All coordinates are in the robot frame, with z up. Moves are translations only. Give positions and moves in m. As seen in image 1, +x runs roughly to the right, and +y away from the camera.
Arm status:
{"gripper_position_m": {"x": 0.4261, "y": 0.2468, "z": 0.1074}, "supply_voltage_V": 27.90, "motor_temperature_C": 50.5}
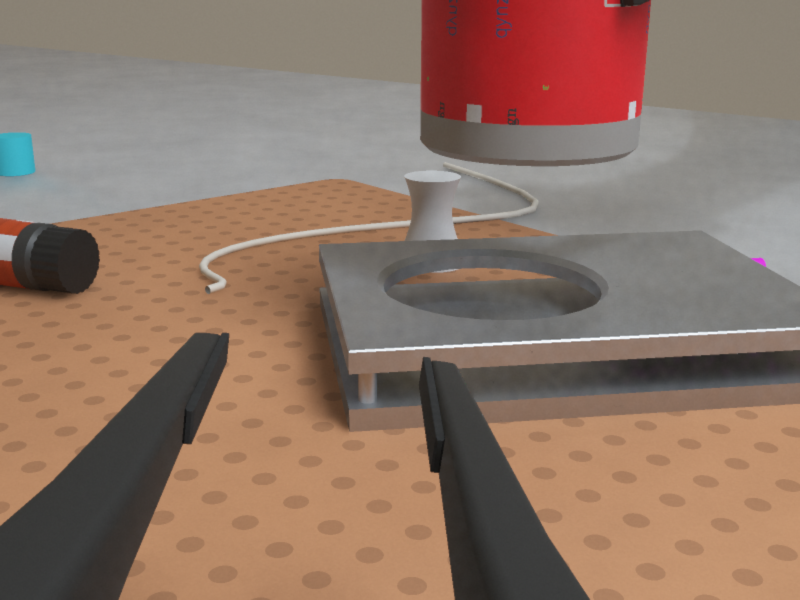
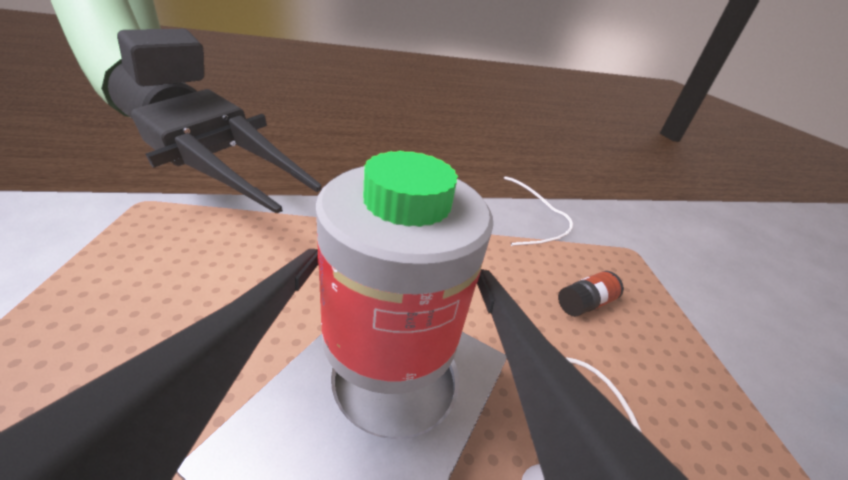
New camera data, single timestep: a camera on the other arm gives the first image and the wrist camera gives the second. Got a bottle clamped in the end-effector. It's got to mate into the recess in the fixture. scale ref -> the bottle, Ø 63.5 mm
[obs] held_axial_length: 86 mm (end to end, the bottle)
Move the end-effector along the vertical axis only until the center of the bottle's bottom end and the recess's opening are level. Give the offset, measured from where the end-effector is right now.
{"x": 0.0000, "y": 0.0000, "z": -0.0417}
